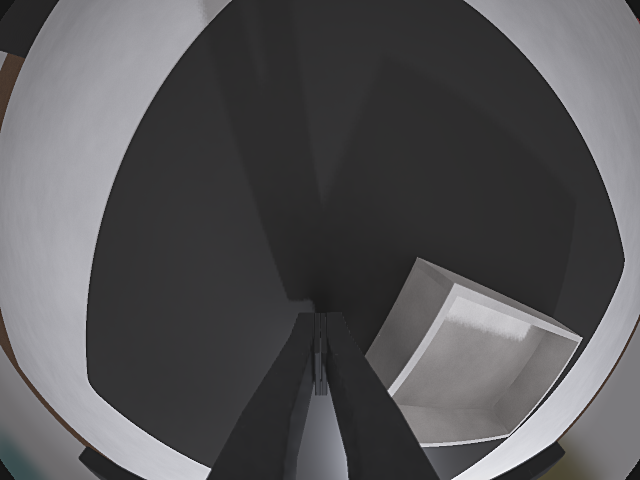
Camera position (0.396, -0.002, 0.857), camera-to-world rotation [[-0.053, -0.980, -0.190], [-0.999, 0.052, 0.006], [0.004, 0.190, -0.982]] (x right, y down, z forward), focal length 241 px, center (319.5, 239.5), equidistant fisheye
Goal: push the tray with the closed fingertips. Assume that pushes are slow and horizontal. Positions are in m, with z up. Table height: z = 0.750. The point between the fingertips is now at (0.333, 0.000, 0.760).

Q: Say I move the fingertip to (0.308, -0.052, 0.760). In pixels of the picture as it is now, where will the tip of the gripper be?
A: (420, 360)

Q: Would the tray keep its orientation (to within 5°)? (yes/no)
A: yes

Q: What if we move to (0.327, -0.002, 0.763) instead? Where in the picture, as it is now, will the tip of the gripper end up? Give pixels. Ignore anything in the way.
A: (326, 347)

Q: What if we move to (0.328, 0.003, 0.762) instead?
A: (314, 344)

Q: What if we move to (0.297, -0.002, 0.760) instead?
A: (328, 385)
